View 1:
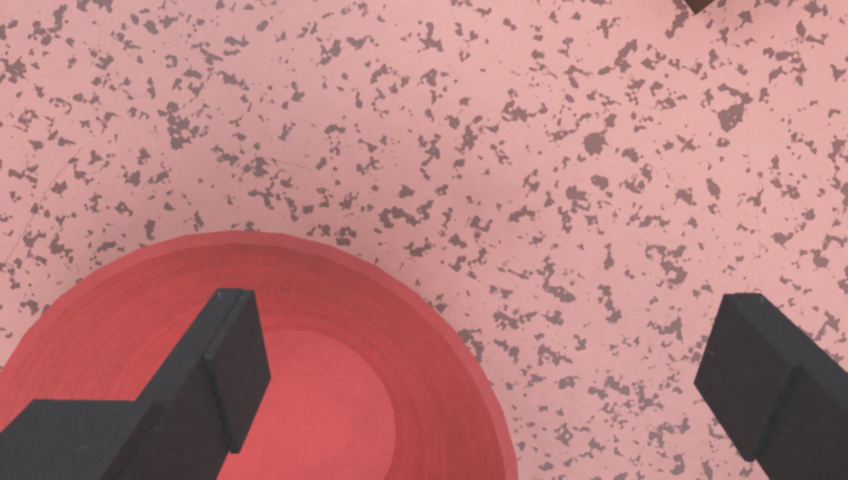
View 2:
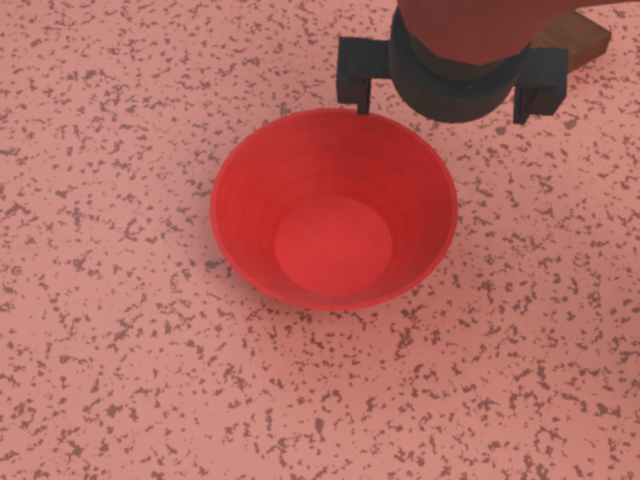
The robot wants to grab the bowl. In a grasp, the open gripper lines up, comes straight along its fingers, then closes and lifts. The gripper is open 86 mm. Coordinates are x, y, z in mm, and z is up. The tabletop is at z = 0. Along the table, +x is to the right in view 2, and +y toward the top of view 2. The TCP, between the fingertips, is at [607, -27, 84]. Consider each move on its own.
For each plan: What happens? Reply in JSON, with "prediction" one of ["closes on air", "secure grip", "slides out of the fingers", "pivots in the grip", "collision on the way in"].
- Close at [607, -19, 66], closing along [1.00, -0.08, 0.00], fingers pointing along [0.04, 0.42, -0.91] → {"prediction": "closes on air"}
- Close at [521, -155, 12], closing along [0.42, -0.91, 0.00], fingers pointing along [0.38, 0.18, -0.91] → {"prediction": "collision on the way in"}
